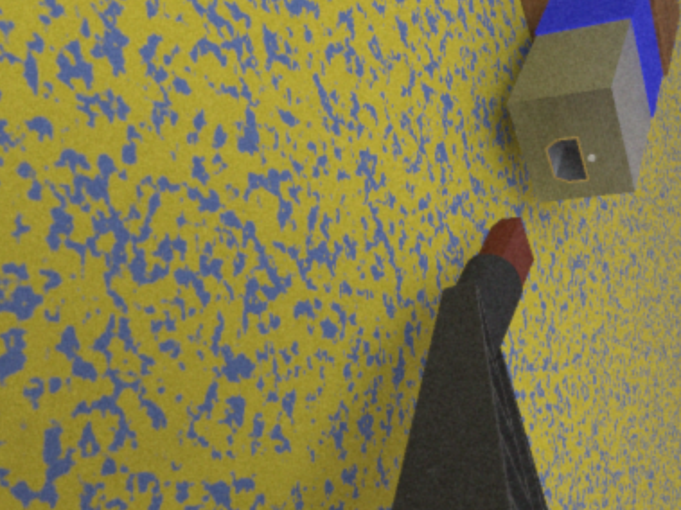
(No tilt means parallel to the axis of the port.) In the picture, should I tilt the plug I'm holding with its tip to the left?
Yes
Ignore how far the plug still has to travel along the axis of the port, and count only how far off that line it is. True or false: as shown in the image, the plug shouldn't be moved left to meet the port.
True
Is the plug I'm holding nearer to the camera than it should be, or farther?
It's nearer than it should be.
